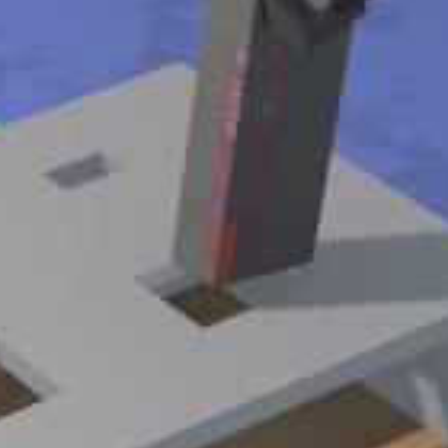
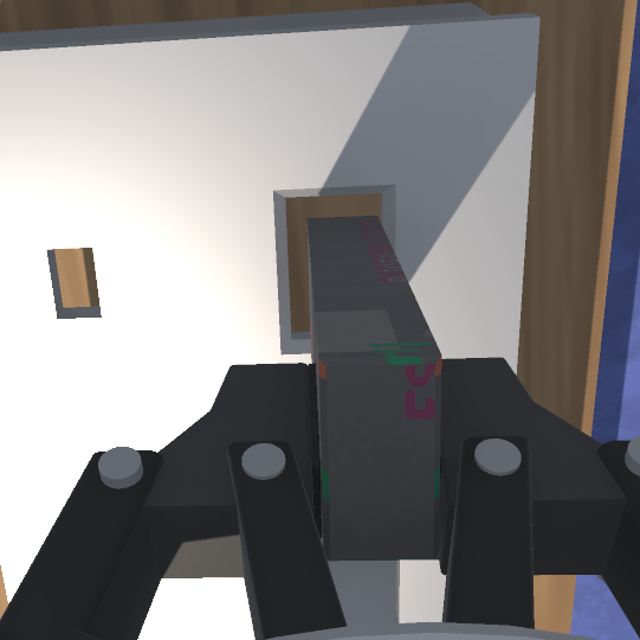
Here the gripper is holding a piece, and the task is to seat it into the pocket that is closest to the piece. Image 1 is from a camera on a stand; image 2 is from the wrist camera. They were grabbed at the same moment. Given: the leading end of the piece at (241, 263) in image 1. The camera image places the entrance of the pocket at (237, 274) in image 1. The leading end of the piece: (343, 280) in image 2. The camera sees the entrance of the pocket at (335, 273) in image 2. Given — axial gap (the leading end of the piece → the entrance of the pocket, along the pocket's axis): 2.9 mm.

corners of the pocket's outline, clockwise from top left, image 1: (148, 279), (268, 231), (327, 269), (205, 320)
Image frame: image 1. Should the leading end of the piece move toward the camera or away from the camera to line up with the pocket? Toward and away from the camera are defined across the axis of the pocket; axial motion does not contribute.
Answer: away
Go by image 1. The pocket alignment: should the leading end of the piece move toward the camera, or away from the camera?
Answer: away
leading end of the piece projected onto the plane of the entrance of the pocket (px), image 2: (342, 274)
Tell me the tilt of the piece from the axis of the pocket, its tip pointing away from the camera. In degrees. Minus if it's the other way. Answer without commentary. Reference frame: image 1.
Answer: -5
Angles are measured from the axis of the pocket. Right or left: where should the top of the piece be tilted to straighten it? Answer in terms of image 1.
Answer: left
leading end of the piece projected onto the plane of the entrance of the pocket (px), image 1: (240, 277)
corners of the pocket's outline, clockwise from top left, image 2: (285, 201), (383, 196), (383, 341), (291, 344)
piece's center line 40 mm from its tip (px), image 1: (274, 52)
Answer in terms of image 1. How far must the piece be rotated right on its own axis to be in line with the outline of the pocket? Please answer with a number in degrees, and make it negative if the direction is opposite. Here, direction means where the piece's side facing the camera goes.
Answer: 0
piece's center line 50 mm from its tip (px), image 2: (364, 383)
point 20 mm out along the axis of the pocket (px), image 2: (341, 320)
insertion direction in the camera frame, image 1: [0.08, 0.78, 0.63]
